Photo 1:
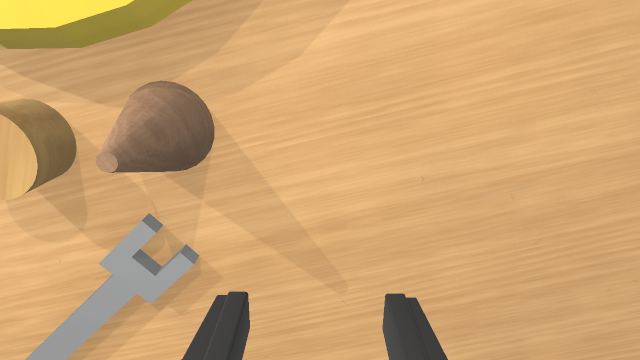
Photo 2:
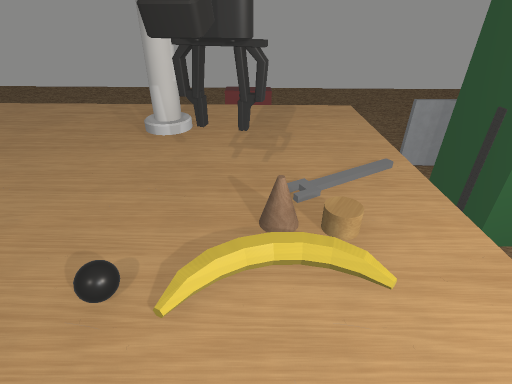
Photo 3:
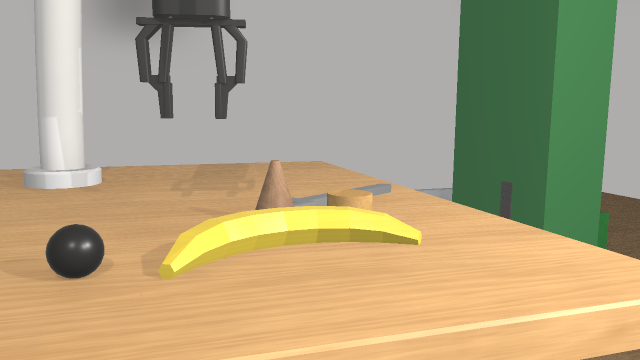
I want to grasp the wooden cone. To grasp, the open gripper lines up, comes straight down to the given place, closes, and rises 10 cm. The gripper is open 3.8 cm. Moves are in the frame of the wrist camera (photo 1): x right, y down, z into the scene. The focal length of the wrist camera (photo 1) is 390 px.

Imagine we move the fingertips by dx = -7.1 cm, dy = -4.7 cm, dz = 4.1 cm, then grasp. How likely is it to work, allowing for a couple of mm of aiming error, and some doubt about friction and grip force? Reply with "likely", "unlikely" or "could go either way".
likely
